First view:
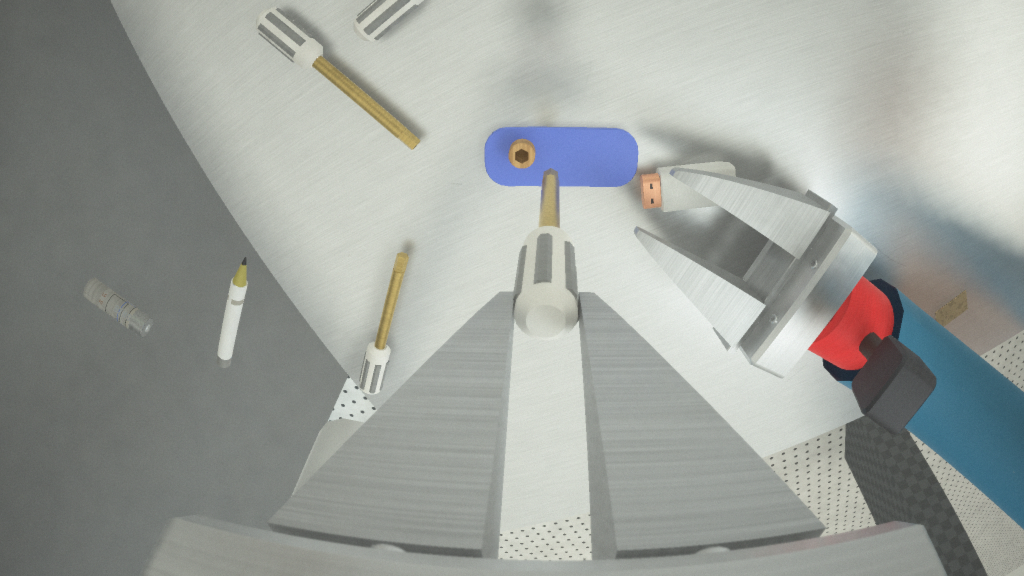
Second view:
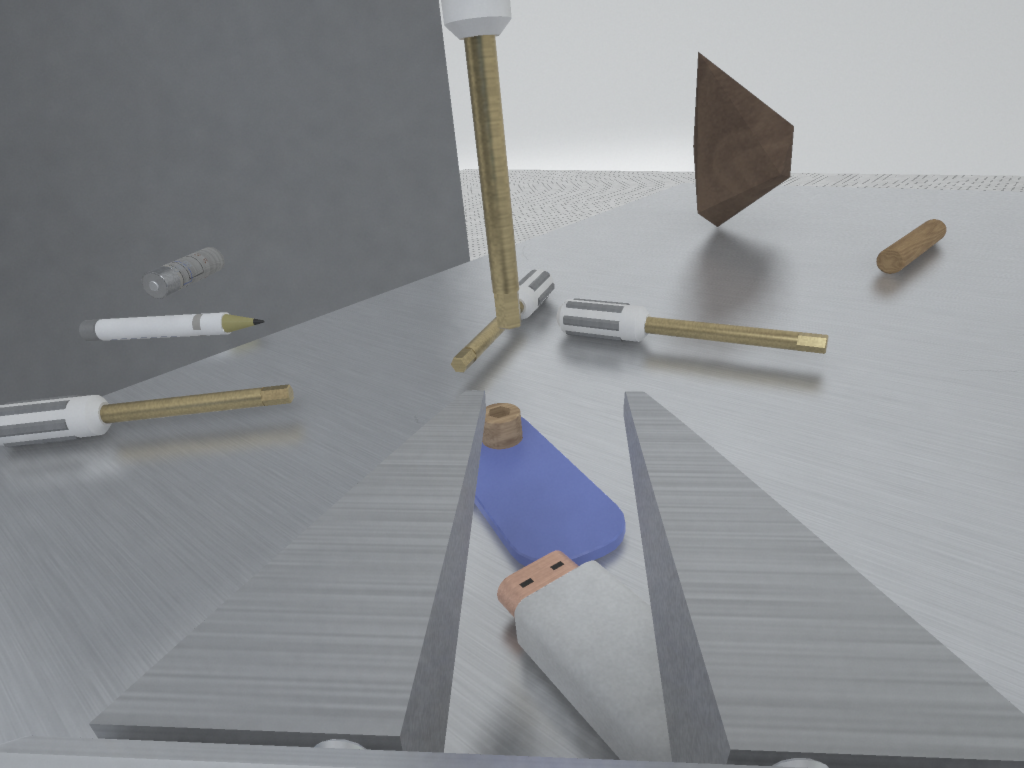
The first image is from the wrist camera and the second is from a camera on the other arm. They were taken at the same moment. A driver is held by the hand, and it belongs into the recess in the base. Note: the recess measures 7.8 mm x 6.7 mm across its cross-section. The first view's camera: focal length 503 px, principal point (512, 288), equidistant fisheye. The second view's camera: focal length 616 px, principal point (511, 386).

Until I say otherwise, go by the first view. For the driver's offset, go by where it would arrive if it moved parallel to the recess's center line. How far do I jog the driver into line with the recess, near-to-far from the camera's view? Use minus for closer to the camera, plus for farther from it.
+1.1 mm
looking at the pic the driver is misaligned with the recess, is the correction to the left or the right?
to the left
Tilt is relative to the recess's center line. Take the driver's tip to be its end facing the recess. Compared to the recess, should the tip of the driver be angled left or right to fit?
Left.
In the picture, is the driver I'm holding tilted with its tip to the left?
No
